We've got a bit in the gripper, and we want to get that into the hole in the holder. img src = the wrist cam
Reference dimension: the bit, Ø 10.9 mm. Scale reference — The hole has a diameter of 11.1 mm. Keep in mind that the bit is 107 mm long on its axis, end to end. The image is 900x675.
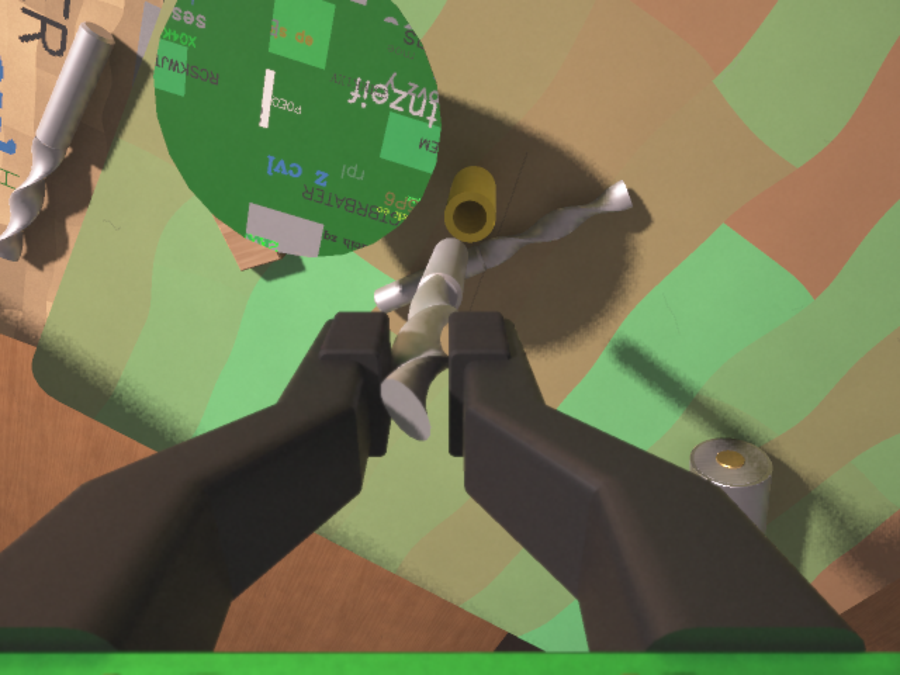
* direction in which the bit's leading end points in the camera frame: [0.06, -0.34, 0.94]
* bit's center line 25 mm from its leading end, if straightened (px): (445, 286)
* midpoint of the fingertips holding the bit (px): (420, 361)
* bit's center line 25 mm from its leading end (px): (445, 273)
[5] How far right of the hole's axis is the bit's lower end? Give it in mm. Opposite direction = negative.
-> -4
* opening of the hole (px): (469, 217)
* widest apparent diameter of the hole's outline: 34 px
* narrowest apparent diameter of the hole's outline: 33 px
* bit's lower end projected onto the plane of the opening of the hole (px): (453, 240)
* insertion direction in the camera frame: [0.07, -0.47, 0.88]
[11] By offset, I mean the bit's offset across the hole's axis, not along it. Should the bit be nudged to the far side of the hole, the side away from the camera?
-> No
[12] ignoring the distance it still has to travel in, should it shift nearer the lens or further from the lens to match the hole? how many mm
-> nearer the lens, 9 mm
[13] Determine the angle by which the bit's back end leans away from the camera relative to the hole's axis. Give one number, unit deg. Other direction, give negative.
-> -8.2
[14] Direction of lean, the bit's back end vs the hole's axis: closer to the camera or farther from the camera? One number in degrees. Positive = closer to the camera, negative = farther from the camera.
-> 8.2
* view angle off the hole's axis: 16.5°
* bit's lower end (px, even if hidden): (451, 254)
